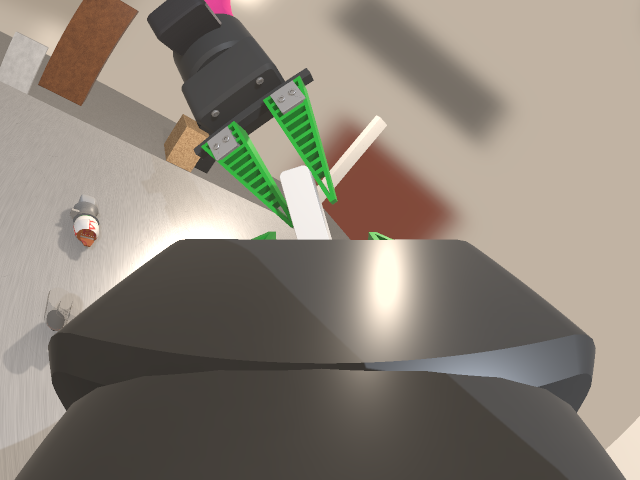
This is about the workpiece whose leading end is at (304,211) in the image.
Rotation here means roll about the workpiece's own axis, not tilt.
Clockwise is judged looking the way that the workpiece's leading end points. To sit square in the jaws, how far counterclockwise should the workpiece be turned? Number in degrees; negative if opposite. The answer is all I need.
-17
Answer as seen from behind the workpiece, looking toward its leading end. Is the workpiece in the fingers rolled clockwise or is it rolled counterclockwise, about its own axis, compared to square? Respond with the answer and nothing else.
counterclockwise
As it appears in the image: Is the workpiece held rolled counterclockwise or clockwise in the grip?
clockwise
